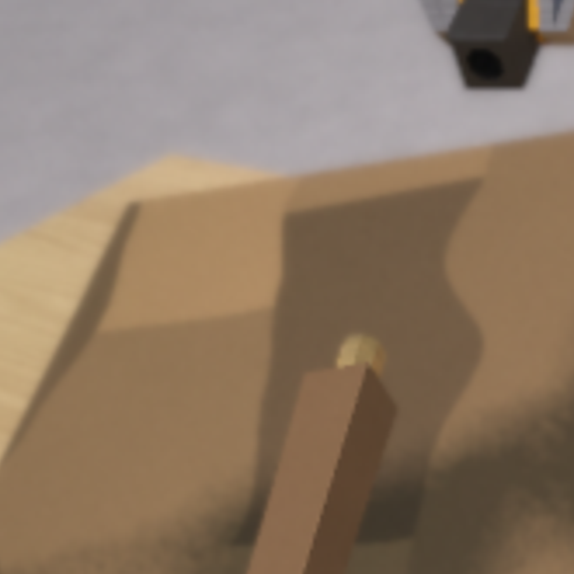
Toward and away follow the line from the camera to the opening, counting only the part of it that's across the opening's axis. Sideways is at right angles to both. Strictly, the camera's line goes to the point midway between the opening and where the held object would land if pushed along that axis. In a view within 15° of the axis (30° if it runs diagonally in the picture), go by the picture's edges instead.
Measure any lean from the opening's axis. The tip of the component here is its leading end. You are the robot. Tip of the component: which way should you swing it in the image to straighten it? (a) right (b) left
a
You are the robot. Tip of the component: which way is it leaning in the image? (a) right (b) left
b
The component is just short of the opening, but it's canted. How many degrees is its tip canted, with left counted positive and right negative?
+4°
